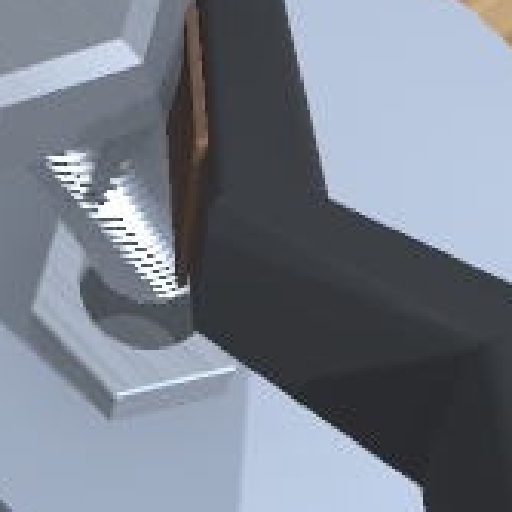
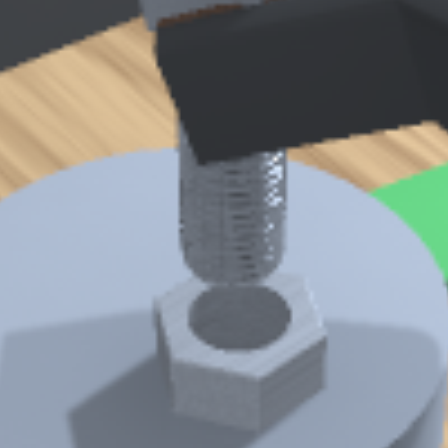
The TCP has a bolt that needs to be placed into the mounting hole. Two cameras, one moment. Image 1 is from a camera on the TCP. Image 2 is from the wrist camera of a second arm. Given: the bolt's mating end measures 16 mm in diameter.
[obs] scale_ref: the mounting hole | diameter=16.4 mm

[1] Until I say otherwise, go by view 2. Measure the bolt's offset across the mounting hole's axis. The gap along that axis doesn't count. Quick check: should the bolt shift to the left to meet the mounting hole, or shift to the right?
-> It should shift to the right.
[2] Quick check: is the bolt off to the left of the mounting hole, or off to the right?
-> It's off to the left.
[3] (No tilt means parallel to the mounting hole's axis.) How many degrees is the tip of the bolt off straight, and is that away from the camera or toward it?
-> 14°, away from the camera
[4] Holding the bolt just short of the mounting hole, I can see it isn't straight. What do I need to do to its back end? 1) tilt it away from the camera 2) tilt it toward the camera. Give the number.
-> 1
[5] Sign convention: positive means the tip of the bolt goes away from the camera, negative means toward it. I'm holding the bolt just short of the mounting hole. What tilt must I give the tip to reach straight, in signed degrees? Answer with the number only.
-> -14
